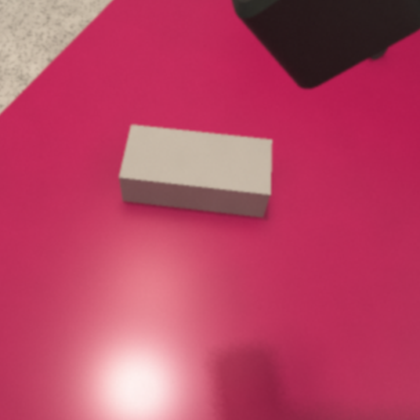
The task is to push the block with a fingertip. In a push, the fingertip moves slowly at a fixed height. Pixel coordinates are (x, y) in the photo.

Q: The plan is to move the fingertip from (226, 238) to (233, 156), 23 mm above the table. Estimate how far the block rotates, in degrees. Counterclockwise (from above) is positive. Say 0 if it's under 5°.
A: 31
